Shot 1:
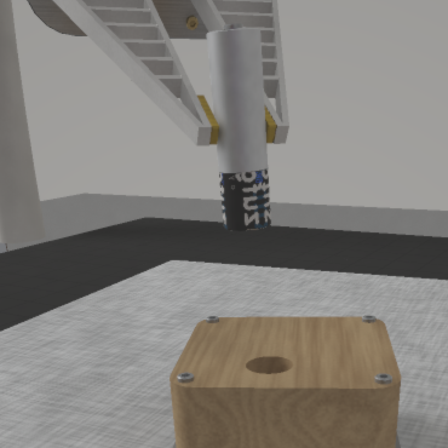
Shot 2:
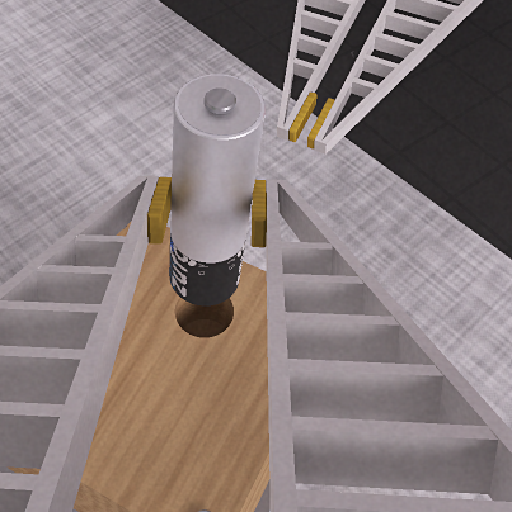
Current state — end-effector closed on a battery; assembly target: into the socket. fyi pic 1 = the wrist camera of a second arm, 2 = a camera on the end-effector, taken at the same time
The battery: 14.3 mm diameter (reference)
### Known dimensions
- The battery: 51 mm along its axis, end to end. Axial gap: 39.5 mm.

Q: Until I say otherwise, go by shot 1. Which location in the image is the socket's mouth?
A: [269, 364]

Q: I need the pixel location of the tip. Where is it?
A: [247, 226]

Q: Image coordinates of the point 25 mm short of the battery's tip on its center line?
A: [240, 134]

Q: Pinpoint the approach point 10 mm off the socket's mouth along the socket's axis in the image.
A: [269, 334]

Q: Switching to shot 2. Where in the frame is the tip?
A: [204, 275]

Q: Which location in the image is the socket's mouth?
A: [204, 310]

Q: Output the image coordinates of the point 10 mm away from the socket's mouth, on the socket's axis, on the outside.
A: [204, 290]

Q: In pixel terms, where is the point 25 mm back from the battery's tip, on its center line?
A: [211, 201]

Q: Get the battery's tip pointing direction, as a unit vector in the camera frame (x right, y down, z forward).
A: [-0.04, 0.65, 0.76]

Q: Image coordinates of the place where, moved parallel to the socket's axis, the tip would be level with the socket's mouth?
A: [204, 363]

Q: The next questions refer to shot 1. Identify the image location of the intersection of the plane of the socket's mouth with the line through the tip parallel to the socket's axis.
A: [251, 350]

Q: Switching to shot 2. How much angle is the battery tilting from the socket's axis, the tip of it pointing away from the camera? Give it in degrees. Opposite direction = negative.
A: 0

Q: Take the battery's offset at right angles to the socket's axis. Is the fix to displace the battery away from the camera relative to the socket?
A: Yes

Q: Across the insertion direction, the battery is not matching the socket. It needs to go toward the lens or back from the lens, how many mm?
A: Back from the lens, 14.3 mm.

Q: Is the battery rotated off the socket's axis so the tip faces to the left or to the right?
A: left
